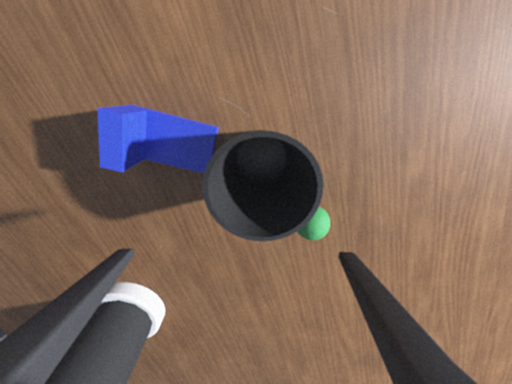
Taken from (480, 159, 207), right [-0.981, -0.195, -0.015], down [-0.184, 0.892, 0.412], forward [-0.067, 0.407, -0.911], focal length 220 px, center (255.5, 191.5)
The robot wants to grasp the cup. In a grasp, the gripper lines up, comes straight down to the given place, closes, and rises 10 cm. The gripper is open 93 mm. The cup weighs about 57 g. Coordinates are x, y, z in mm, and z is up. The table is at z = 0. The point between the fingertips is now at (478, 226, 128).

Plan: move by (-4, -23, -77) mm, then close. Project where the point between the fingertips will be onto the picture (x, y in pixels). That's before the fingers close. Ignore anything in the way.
(256, 160)

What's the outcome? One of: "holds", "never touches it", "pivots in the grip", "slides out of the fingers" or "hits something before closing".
holds
